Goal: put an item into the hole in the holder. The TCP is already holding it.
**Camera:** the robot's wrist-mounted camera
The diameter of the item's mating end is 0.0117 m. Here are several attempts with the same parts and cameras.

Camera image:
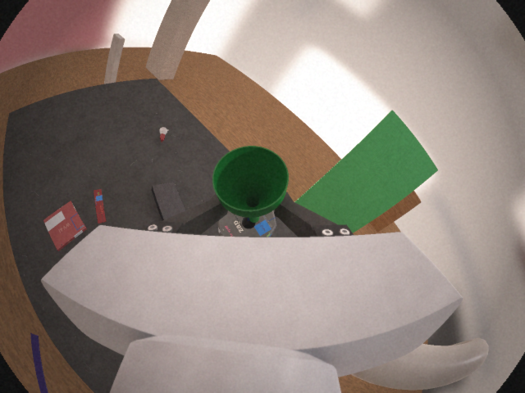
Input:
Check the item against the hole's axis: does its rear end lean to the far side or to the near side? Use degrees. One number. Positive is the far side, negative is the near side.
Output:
0
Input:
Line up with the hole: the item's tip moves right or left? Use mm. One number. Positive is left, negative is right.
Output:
5
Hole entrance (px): (248, 222)
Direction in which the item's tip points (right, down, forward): [-0.01, 0.43, 0.90]

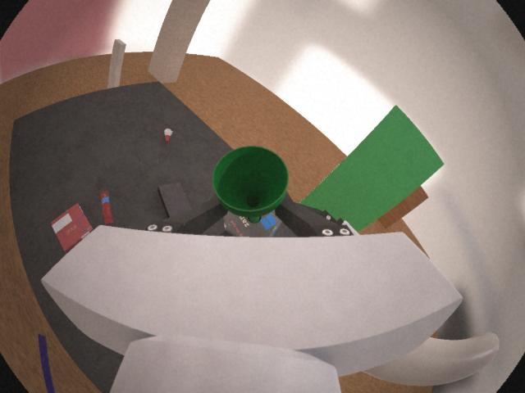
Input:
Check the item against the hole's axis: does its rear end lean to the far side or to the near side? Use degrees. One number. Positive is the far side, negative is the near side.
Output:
0
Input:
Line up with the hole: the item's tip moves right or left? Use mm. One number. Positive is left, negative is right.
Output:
0
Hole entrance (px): (254, 216)
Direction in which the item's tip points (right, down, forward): [-0.01, 0.43, 0.90]

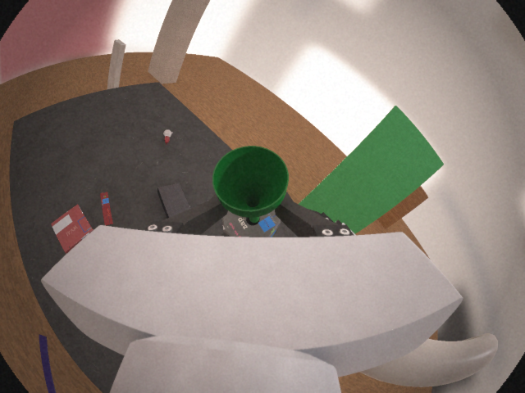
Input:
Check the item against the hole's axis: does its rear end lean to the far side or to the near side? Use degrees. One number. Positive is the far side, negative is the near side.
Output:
0
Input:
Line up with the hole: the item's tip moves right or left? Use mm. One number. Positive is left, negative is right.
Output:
2
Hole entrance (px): (252, 218)
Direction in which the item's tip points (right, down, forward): [-0.01, 0.43, 0.90]

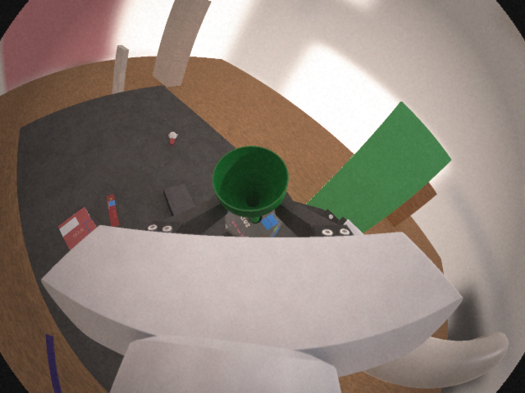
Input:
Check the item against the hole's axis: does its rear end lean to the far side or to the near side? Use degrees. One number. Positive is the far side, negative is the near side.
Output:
-1
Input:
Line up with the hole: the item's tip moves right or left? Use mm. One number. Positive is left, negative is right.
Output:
-1
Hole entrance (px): (255, 216)
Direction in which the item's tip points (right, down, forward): [-0.01, 0.43, 0.90]

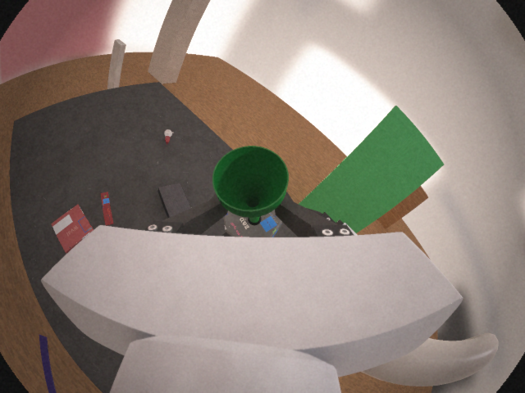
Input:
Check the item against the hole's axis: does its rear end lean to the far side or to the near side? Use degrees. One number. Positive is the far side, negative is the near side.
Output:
0
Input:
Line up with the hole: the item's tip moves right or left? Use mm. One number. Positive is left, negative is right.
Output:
0
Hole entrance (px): (254, 218)
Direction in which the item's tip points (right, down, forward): [-0.01, 0.43, 0.90]

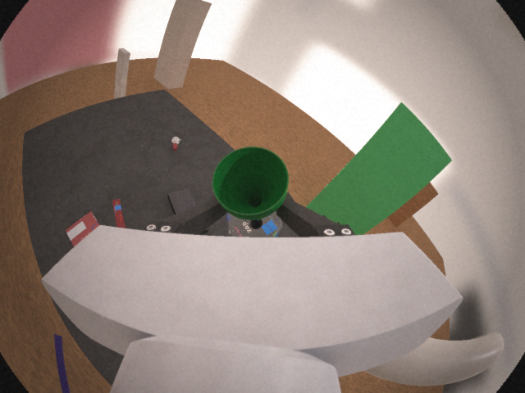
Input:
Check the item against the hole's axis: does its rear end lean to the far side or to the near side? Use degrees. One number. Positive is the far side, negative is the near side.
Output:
-3
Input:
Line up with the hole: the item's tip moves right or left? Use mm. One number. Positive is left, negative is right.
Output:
4
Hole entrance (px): (256, 222)
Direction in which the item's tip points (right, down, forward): [0.05, 0.37, 0.93]

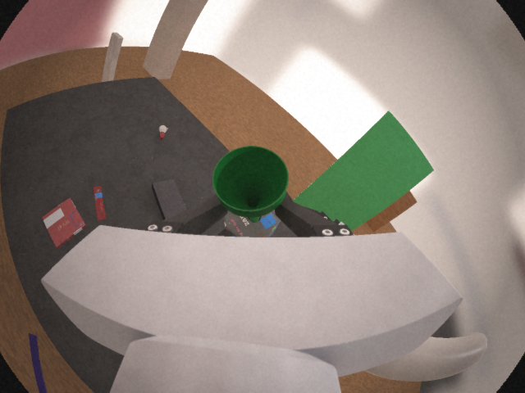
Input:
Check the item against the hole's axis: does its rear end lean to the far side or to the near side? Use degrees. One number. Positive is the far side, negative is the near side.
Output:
0
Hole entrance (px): (254, 215)
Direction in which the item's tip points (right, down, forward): [-0.01, 0.43, 0.90]
